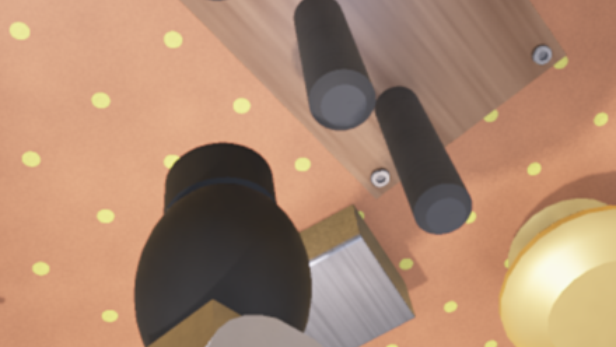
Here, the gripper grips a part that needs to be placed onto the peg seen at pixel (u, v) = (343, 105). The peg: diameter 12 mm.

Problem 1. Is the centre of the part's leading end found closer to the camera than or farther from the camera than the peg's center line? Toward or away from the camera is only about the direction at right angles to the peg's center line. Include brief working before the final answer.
Leading end at (220, 183), peg at (343, 105)
Gap along the axis ≈ 2.3 mm
Pushed straight on, it lands at (220, 176)
Its miss has a component of 58.7 px farther from the camera
Scale that way ≈ 5.02 px/mm
Offset = 58.7 / 5.02 = 11.7 mm
Answer: Farther
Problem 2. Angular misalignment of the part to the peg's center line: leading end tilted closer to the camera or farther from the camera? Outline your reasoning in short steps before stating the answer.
Leading end at (220, 183)
20 mm back along its center line: (224, 271)
If it were straight, that would be at (214, 256)
The difference has a component of 17.2 px farther from the camera
At about 5.49 px/mm, that's 17.2 / 5.49 = 3.1 mm
Its back end leans asin(3.1 / 20) = 9° that way, so its leading end points closer to the camera
Answer: Closer
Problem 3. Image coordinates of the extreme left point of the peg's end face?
(320, 107)
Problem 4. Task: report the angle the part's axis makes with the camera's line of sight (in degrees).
40°
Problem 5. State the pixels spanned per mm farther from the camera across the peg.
5.2
